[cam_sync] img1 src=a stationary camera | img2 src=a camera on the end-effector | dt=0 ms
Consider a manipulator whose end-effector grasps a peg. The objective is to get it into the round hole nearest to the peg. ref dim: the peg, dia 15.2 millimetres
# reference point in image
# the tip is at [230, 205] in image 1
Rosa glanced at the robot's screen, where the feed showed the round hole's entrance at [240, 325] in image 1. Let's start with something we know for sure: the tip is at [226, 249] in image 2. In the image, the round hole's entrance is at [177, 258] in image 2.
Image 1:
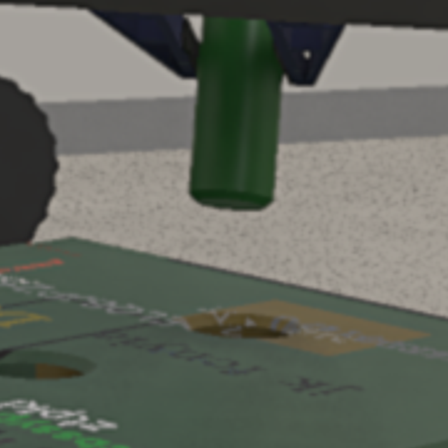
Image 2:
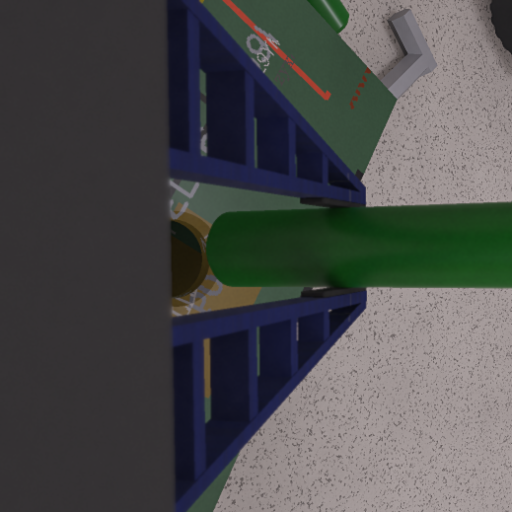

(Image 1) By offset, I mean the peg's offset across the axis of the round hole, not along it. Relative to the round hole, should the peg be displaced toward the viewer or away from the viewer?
Away from the viewer

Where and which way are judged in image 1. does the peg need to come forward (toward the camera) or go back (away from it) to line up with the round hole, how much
back, 0.9 mm

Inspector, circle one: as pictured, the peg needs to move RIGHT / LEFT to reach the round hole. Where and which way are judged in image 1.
Right

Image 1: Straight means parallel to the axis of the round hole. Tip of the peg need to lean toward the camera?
No

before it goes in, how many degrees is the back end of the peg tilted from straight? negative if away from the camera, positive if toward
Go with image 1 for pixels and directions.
-18°

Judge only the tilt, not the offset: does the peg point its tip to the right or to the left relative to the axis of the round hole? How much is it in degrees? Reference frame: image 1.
3° left

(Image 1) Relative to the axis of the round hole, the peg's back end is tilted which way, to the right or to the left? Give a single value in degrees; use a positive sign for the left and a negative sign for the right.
-3
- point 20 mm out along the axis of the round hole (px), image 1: [244, 212]
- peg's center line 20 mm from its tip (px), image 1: [239, 93]
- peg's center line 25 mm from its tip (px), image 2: [335, 247]
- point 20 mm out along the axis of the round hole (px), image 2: [229, 259]
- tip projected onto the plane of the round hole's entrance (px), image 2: [172, 249]
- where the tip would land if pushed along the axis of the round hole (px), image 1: [227, 325]
